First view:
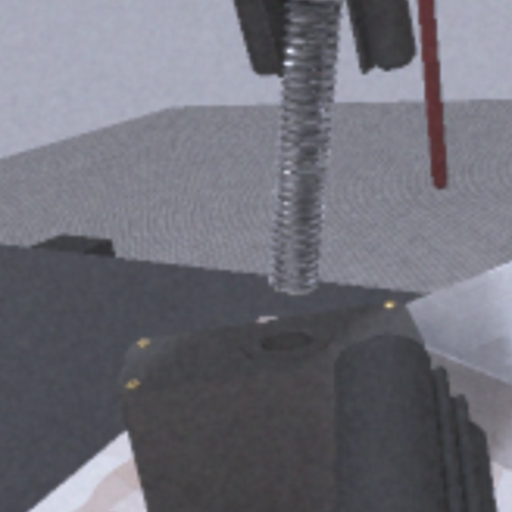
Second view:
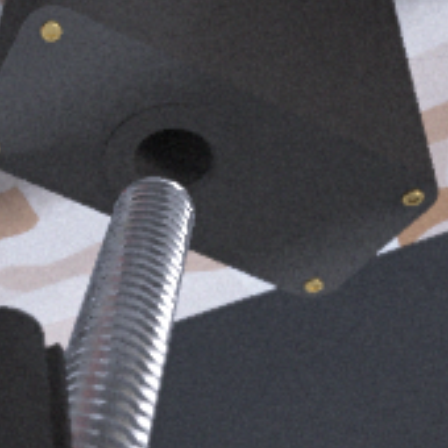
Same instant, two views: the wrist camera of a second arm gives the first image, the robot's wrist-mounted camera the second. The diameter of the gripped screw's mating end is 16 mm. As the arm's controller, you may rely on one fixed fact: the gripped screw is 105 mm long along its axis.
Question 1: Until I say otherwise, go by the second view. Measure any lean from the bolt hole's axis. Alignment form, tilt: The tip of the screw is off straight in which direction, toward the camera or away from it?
The tip is off straight by 13° away from the camera.
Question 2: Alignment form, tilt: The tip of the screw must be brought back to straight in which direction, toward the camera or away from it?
The tip must be brought back 13° toward the camera.
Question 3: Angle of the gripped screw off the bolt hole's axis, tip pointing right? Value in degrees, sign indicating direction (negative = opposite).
6
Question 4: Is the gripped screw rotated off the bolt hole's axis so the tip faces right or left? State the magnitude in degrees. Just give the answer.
Right, 6 degrees
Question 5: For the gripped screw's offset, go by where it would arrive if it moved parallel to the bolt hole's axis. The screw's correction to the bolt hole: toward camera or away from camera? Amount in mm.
Away from camera, 4.0 mm.
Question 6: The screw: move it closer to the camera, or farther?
Farther
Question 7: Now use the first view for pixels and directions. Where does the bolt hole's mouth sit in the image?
(287, 338)
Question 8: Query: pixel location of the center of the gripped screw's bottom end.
(292, 284)
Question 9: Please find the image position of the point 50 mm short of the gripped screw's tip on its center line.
(304, 132)
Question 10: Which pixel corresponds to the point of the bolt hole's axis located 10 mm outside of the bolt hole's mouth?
(282, 311)
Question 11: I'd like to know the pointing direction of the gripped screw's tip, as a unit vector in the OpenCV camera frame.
[-0.09, 0.86, 0.50]
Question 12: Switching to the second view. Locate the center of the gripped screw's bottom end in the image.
(155, 210)
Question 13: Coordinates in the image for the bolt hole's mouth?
(172, 163)
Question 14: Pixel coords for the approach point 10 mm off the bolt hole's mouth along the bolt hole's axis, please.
(170, 194)
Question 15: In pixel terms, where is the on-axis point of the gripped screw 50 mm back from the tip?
(113, 363)
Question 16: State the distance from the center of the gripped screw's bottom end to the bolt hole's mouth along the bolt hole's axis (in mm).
19.4 mm
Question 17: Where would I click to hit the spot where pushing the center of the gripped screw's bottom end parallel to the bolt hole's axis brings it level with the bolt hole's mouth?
(158, 148)
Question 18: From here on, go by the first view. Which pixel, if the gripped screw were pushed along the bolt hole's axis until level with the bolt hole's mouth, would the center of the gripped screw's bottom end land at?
(301, 339)
